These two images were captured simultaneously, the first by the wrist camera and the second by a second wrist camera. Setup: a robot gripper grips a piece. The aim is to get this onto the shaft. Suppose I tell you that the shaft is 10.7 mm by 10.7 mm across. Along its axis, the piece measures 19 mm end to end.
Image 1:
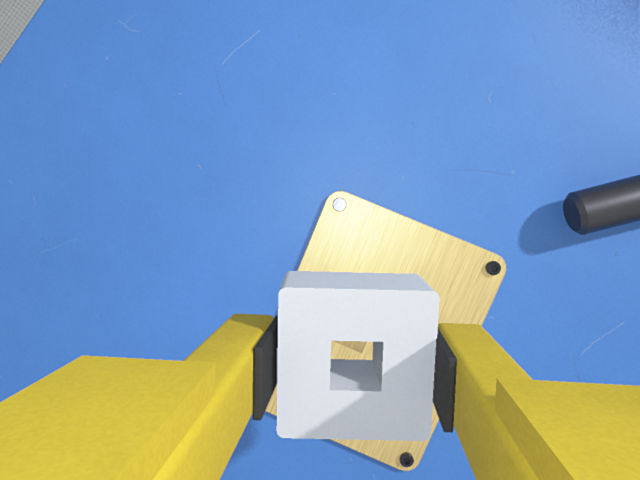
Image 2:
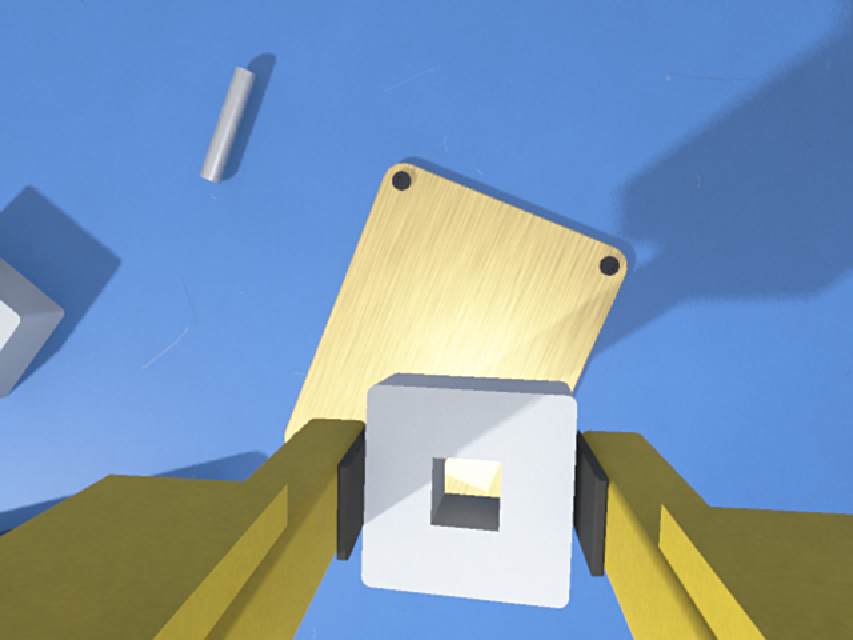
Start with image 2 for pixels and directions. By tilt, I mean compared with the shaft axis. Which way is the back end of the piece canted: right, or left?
It's canted left.
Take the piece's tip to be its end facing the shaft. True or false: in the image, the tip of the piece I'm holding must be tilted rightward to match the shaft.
False
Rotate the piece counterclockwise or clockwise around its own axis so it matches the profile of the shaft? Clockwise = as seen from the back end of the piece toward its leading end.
clockwise
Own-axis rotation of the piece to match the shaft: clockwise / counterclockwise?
clockwise
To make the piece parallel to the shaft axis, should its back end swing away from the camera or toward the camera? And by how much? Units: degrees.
4 degrees away
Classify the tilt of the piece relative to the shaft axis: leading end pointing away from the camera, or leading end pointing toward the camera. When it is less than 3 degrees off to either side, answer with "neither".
away
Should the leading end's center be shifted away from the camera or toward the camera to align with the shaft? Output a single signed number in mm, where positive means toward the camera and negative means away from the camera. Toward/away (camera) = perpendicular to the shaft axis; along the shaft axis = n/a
-1
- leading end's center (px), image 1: (350, 338)
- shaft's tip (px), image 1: (352, 329)
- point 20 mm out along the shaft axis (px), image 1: (351, 350)
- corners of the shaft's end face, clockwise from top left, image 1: (342, 305), (376, 320), (362, 353), (328, 339)
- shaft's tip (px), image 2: (474, 460)
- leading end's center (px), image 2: (475, 465)
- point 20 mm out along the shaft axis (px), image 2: (472, 496)
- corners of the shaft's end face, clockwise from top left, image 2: (460, 428), (506, 448), (487, 491), (442, 472)
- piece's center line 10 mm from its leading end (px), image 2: (470, 479)
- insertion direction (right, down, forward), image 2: [0.09, -0.11, 0.99]
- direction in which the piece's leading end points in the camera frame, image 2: [0.16, -0.04, 0.99]
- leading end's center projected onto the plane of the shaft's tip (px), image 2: (475, 456)
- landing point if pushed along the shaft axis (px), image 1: (351, 332)
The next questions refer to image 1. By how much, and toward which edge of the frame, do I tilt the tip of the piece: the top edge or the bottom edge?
4° toward the bottom edge
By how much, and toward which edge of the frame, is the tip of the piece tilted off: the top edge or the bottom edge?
4° toward the top edge
